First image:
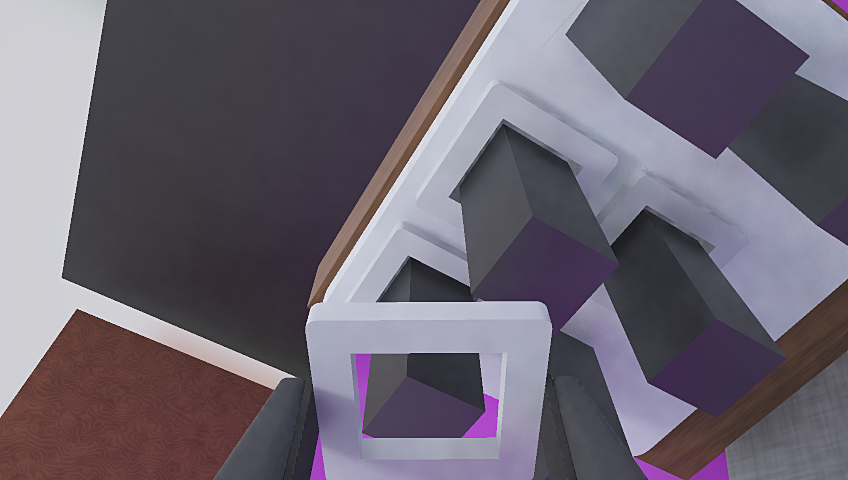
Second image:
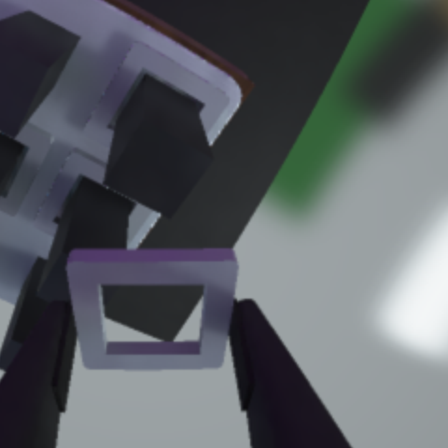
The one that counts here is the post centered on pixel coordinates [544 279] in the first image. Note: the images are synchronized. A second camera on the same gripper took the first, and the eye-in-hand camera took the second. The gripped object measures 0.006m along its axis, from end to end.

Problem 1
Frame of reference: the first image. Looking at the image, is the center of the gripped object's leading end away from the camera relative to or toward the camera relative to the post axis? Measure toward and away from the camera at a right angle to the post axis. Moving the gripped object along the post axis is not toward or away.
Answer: Away

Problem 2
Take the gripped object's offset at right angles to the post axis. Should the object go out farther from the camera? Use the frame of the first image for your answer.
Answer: No

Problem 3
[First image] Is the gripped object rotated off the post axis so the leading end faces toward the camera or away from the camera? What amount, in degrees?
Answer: 0.0°

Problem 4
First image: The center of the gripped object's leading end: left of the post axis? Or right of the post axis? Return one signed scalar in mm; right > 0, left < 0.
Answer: -29

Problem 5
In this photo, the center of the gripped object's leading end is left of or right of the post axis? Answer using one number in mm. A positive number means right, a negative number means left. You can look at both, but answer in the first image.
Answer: -29

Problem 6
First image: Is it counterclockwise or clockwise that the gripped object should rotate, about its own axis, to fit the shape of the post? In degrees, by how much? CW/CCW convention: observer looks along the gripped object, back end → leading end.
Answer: Clockwise, 31.5°

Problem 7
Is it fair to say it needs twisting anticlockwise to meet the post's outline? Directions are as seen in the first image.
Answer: No
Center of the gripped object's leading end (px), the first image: (429, 388)
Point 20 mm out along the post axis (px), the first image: (560, 335)
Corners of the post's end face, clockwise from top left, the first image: (532, 215), (619, 264), (554, 336), (471, 294)
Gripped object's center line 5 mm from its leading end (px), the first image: (429, 406)
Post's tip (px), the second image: (78, 288)
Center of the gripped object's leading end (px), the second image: (152, 309)
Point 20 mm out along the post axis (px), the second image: (70, 328)
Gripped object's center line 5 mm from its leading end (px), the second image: (152, 321)
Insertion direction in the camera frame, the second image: [0.00, -0.51, 0.86]
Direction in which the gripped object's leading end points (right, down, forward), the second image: [0.00, -0.51, 0.86]
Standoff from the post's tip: 23 mm
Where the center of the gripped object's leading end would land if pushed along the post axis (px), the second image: (152, 263)
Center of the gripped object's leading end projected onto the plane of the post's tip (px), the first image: (428, 321)

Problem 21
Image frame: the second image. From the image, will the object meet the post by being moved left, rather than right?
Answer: Yes

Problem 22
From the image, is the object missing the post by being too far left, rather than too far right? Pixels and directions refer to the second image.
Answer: No
